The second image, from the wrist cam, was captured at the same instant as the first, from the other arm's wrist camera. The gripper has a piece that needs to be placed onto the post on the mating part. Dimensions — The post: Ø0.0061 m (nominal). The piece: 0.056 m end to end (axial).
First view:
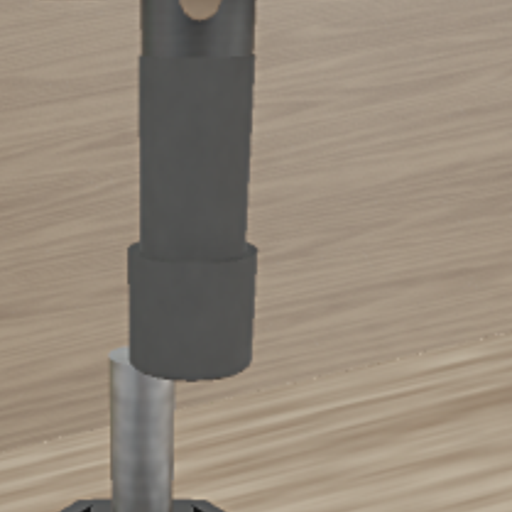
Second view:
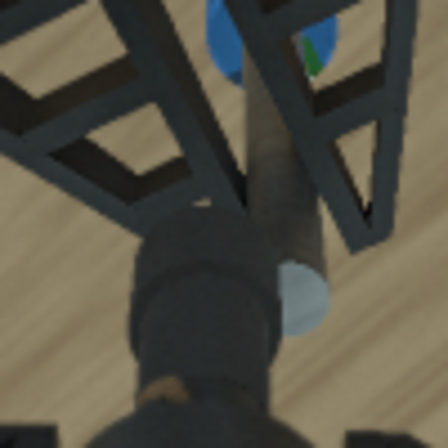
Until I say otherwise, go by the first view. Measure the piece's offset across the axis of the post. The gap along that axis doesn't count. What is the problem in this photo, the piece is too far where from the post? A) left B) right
B
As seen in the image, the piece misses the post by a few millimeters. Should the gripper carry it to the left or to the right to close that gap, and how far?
To the left, 4.3 mm
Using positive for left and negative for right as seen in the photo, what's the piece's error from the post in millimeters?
-4.3 mm
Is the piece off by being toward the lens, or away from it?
Toward the lens, 5.1 mm.
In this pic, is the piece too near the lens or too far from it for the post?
Too near
